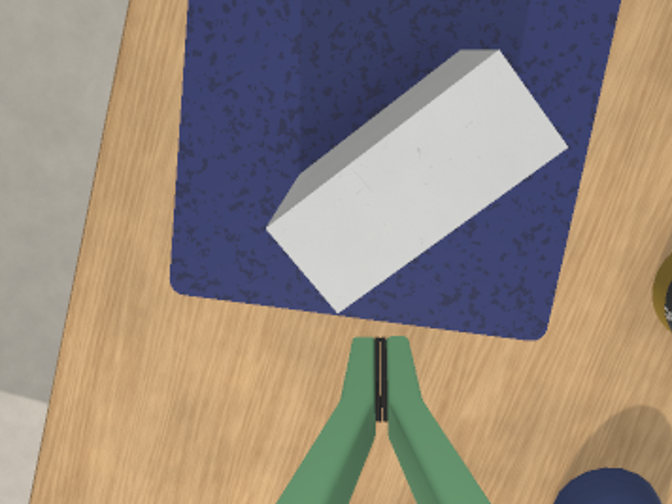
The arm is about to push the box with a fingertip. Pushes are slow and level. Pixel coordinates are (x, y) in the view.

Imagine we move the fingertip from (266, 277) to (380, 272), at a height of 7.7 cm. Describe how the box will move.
It slides, and turns counterclockwise by about 20° (seen from above).
